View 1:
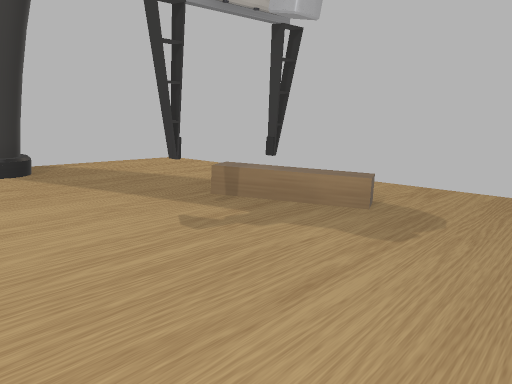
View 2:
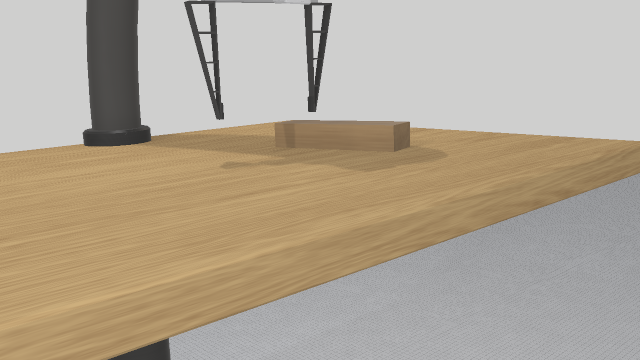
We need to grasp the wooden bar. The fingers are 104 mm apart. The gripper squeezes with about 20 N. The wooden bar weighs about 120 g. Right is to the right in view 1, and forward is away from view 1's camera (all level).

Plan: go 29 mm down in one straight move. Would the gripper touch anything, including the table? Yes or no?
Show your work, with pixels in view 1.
Path of the gripper's tip: (226, 156) to (225, 190)
Height above the table: 44 mm to 15 mm
Nothing is in the way.
Answer: No
